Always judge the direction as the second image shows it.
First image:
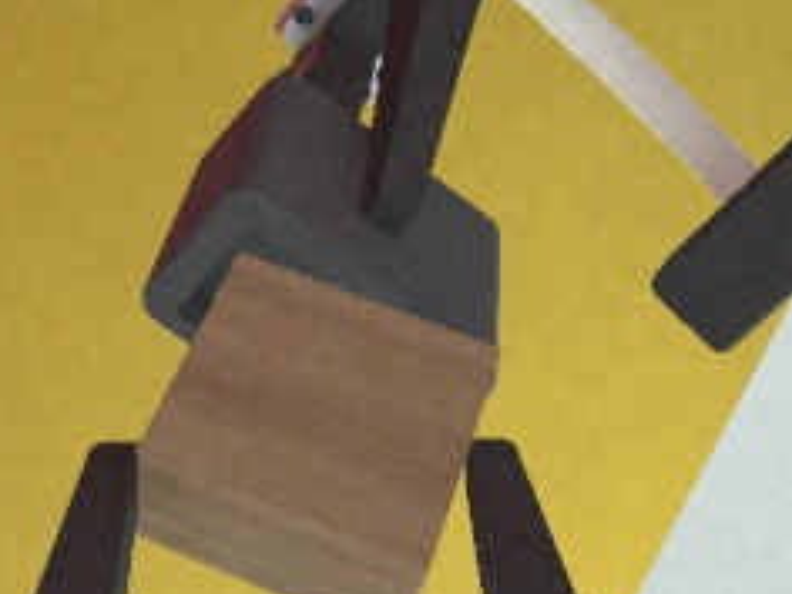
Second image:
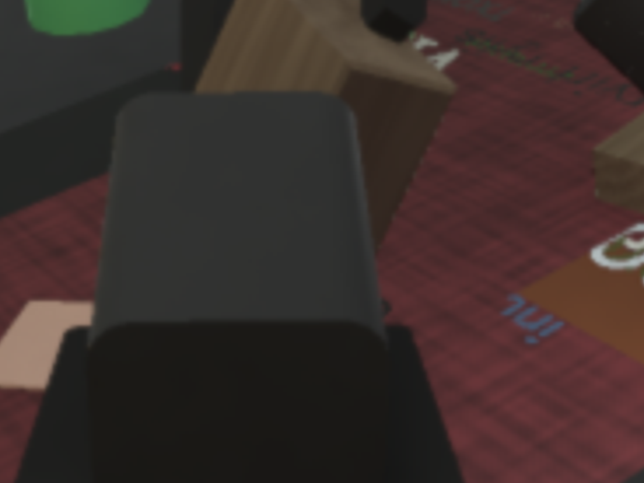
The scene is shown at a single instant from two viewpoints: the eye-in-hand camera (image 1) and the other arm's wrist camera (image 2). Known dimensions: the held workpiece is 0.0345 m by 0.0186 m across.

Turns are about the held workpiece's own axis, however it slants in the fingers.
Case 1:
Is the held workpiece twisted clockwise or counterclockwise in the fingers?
counterclockwise
